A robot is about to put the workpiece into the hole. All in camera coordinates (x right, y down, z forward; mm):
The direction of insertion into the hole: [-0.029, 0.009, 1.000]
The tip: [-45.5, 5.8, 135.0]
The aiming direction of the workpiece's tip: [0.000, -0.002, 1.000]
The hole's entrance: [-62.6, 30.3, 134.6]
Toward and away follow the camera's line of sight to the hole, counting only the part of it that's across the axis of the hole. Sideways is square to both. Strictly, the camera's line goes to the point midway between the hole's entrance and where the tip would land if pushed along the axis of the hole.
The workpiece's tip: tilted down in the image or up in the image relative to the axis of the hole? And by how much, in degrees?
0°
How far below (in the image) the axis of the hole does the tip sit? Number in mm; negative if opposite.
-17.7
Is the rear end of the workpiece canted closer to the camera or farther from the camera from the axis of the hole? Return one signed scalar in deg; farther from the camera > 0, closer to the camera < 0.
2
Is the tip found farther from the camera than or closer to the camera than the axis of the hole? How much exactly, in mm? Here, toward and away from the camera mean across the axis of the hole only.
24.0 mm closer
